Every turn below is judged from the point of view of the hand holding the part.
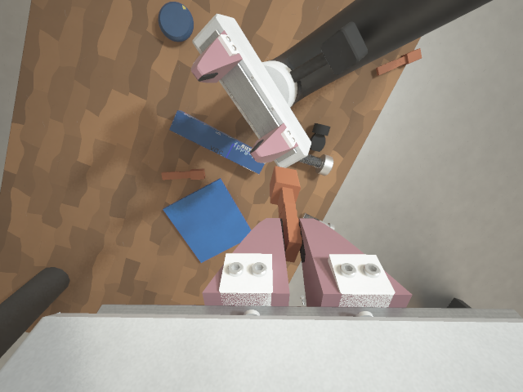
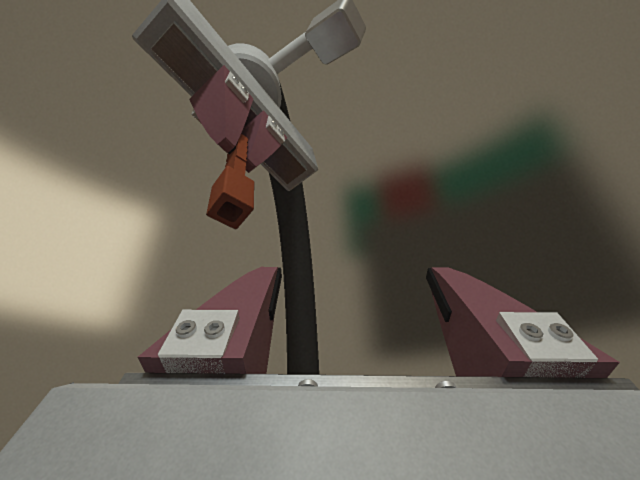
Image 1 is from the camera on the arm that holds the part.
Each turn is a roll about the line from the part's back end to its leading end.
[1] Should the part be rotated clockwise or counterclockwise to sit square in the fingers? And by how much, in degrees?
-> Counterclockwise, 12°

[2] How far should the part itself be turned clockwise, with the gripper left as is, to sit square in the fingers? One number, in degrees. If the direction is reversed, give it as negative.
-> -12

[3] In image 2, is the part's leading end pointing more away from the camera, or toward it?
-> Toward
